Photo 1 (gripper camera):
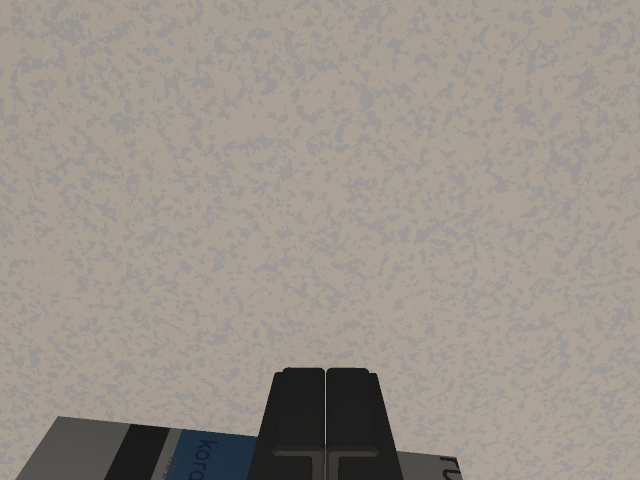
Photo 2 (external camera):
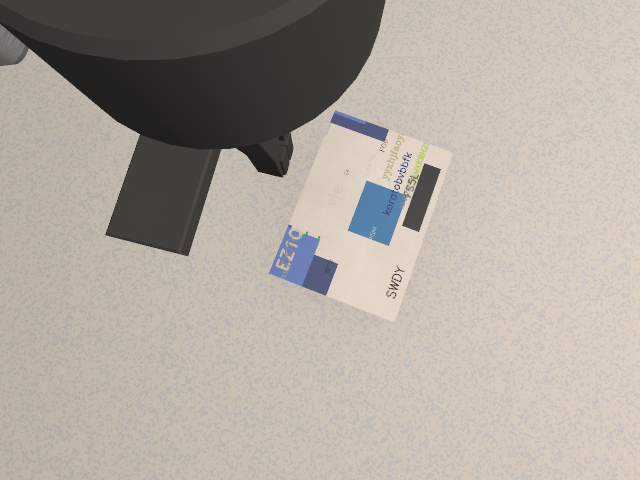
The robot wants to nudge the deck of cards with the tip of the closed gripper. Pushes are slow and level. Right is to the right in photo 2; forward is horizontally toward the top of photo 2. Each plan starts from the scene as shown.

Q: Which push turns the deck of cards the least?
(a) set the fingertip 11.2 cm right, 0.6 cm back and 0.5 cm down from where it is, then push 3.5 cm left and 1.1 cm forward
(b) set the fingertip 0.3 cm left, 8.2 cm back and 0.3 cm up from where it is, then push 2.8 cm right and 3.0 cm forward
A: (b)

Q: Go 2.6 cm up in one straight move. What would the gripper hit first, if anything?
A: Nothing
